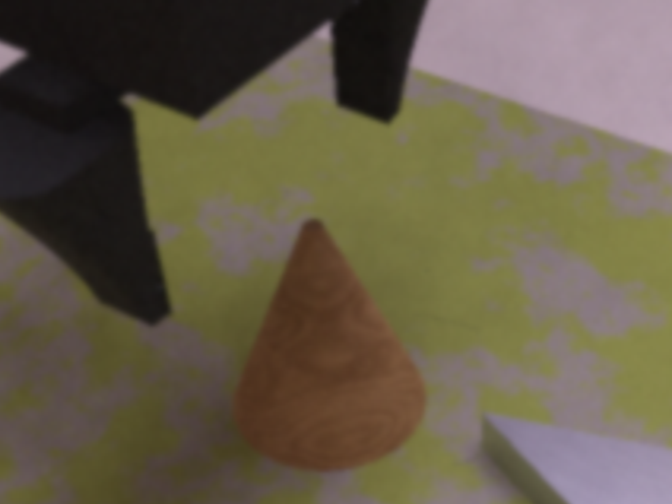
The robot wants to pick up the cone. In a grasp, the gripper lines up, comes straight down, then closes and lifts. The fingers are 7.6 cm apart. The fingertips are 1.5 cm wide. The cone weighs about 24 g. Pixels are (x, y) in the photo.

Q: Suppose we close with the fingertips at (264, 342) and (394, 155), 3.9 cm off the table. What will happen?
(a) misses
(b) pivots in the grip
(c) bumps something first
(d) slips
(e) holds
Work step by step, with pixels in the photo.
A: Way in: clear.
The fingers overlap it by 1.7 cm from their tips.
Width at the pads: 1.7 cm
Once gripped, the pads press on it about 20° from head-on.
Weight: about 24 g
Center of mass: (325, 355), 0.2 cm horizontally from the middle of where it's gripped
The pads can hold that.
Answer: e
